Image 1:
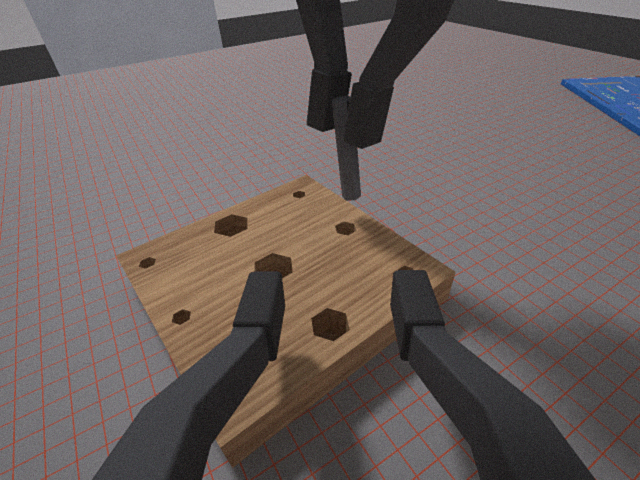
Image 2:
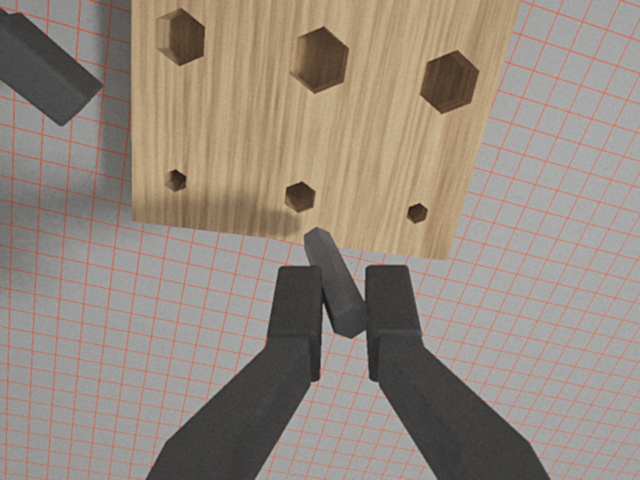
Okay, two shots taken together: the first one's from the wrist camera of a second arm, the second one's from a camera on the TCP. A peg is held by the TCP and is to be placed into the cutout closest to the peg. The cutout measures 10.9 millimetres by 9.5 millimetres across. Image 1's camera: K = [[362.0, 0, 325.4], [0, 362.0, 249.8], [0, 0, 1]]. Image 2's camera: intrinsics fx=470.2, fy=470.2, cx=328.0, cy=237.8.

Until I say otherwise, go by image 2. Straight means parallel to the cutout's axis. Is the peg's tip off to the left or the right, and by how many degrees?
The left, 8.3°

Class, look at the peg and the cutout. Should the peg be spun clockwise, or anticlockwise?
clockwise

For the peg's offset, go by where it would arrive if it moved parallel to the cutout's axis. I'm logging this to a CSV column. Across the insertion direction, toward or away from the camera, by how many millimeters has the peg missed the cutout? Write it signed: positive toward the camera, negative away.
-10.4

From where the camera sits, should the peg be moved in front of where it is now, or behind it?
in front

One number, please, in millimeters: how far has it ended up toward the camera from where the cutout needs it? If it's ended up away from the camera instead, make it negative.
-10.4 mm

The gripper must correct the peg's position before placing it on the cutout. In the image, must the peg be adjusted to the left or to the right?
To the left

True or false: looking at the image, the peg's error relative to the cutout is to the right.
True

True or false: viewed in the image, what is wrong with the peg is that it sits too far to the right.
True
